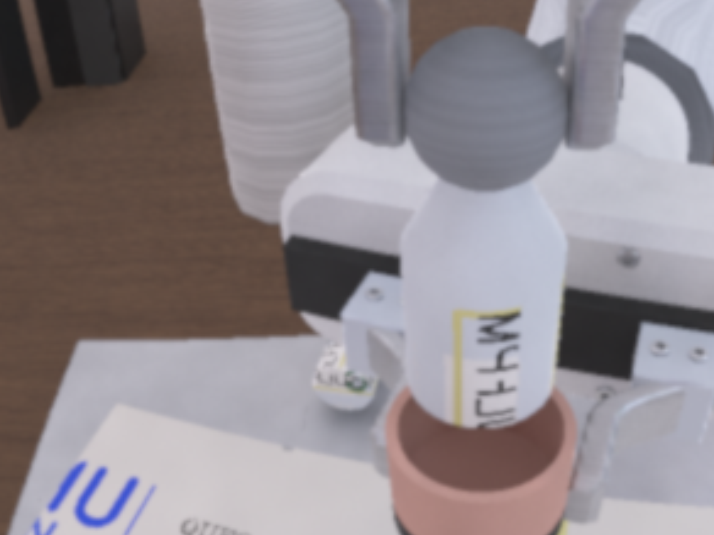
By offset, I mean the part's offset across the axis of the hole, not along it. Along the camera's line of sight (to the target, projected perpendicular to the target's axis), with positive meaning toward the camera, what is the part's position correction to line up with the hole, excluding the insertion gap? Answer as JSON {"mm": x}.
{"mm": 6.8}
